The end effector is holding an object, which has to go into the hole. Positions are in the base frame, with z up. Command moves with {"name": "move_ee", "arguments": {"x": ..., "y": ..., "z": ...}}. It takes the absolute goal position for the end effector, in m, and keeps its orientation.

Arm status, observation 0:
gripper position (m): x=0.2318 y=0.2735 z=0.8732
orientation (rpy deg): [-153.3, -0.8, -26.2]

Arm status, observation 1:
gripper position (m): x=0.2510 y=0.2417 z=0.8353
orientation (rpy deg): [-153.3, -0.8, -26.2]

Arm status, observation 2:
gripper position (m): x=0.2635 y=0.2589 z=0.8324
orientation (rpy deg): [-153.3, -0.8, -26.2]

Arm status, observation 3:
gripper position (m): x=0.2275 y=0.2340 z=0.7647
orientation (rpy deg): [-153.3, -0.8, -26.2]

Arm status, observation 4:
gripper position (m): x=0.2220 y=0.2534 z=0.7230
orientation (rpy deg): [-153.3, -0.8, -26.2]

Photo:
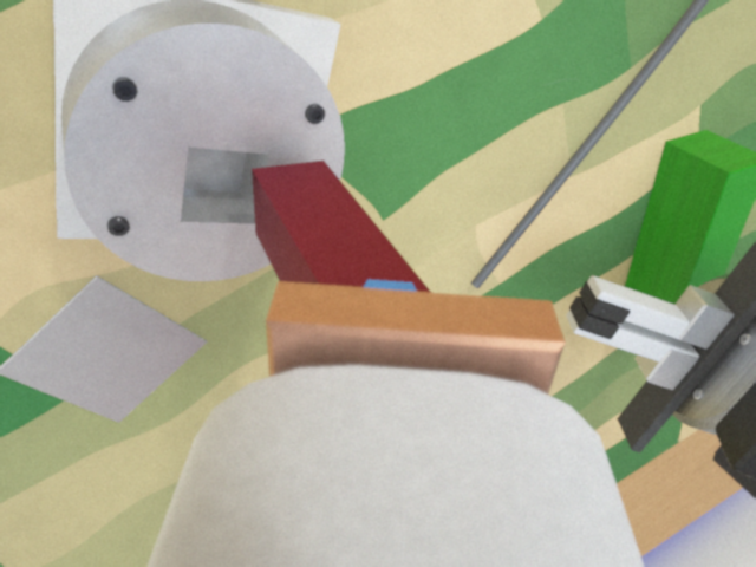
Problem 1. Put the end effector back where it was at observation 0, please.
{"name": "move_ee", "arguments": {"x": 0.2318, "y": 0.2735, "z": 0.8732}}
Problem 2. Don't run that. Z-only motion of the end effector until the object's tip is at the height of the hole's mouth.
{"name": "move_ee", "arguments": {"x": 0.2220, "y": 0.2534, "z": 0.7122}}
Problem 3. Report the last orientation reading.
[-153.3, -0.8, -26.2]
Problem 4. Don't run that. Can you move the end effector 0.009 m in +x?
{"name": "move_ee", "arguments": {"x": 0.2310, "y": 0.2534, "z": 0.7230}}
